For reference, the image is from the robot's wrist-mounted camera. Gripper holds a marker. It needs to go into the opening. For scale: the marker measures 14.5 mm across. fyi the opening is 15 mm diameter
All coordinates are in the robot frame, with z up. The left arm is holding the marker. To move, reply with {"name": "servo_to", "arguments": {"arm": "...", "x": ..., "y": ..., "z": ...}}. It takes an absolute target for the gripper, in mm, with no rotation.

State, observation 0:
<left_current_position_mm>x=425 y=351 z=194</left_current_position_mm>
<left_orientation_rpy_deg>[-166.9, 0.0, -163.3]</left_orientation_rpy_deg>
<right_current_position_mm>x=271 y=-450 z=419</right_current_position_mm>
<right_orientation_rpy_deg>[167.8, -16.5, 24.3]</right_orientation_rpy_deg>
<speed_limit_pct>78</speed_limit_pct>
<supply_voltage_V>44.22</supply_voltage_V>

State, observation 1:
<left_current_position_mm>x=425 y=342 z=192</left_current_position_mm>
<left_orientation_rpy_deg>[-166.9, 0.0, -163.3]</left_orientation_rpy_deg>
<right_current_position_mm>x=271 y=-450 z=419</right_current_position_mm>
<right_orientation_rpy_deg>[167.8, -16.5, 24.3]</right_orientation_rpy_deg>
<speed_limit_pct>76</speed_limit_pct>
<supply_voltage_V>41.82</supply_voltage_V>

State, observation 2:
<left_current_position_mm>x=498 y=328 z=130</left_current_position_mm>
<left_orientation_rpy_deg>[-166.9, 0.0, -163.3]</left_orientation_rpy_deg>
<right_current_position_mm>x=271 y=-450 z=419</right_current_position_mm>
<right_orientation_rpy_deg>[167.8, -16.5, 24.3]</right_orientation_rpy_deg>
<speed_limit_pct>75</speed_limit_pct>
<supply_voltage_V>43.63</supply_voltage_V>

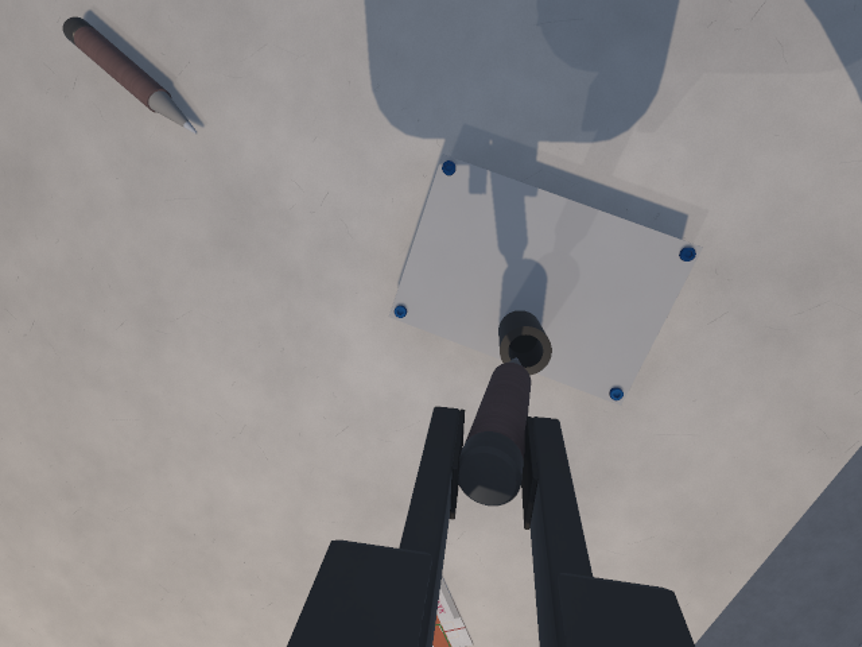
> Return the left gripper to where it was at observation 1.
{"name": "servo_to", "arguments": {"arm": "left", "x": 425, "y": 342, "z": 192}}
